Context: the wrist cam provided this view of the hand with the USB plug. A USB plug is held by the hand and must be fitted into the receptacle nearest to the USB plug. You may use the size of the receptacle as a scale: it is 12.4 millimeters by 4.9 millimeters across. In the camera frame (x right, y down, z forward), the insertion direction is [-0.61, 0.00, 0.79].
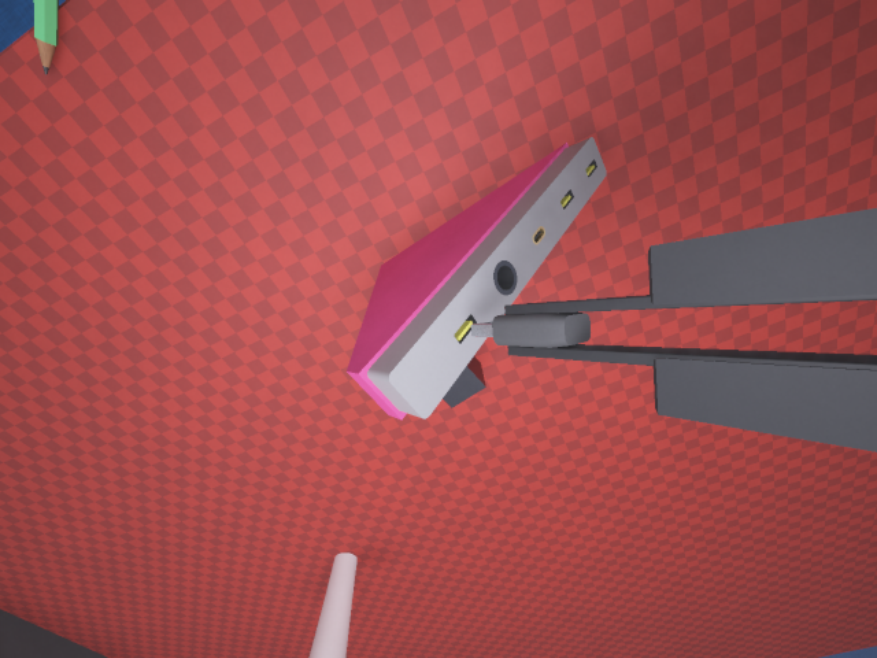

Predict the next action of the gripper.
Twist the USB plug 37° counterclockwise, as seen from its rear end. Then push it straight in.
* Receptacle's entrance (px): (465, 328)
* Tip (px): (482, 328)
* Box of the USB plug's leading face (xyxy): [470, 321, 494, 336]
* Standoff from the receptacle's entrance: 9.4 mm
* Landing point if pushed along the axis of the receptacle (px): (465, 328)
